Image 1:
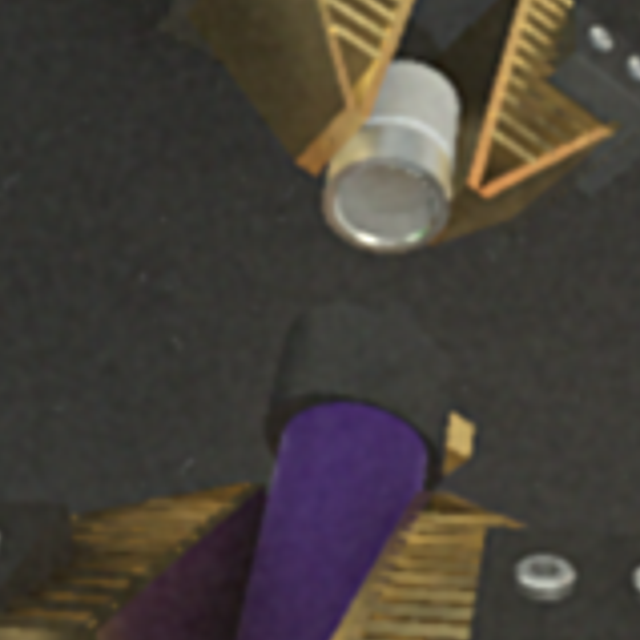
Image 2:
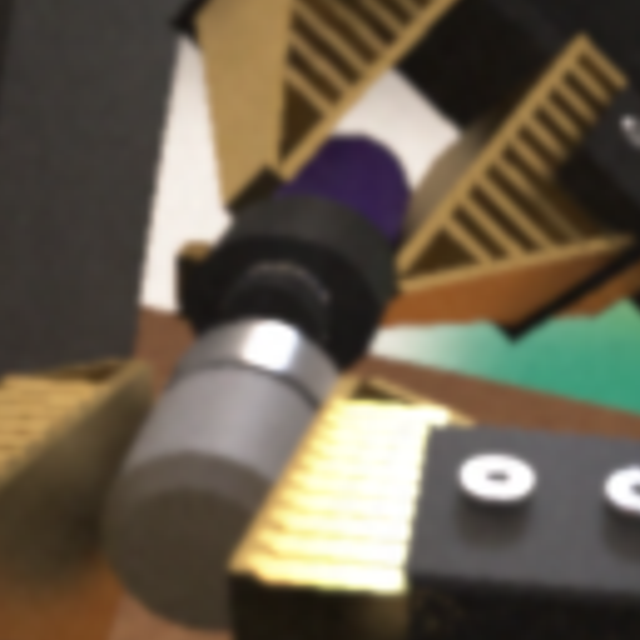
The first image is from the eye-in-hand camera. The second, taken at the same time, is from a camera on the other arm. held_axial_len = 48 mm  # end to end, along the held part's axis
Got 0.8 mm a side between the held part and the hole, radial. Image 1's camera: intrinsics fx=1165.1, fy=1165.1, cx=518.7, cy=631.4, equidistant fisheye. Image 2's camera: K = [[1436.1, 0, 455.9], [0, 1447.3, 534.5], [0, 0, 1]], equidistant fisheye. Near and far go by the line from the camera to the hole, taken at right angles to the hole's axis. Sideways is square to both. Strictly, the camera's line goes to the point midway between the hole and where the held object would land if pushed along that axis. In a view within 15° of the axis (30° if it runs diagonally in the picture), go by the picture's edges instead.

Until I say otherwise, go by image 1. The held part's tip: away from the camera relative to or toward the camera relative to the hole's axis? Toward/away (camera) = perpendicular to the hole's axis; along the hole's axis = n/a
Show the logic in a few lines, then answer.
Image 1: tip at [378, 328], hole at [385, 205]
Image 2: tip at [268, 333], hole at [256, 407]
Let g be the gap along the axis, d the offset away from image 1's camera, and s the offset to the right in image 1
s ≈ 1.2 mm
In image 1 it looks 14.3 mm out along the axis: 0.64 g + 0.77 d = 14.3
In image 2 it looks 7.2 mm out along the axis: 0.49 g - 0.85 d + 0.17 s = 7.2
Solving: g = 19.0 mm, d = 2.7 mm
So: away
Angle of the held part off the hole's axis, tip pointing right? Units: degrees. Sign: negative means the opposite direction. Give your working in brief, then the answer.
Tip at [378, 328]
30 mm back along its center line: [337, 536]
If it were straight, that would be at [352, 539]
The difference has a component of 14.9 px left
At about 9.84 px/mm, that's 14.9 / 9.84 = 1.5 mm
Its back end leans asin(1.5 / 30) = 3° that way, so its tip points right
So: 3
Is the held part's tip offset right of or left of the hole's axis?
right
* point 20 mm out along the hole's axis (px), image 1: [369, 315]
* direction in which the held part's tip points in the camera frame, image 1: [0.06, -0.86, 0.51]
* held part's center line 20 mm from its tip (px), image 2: [308, 263]
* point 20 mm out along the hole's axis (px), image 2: [294, 314]
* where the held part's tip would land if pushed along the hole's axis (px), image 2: [229, 423]
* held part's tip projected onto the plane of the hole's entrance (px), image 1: [392, 223]
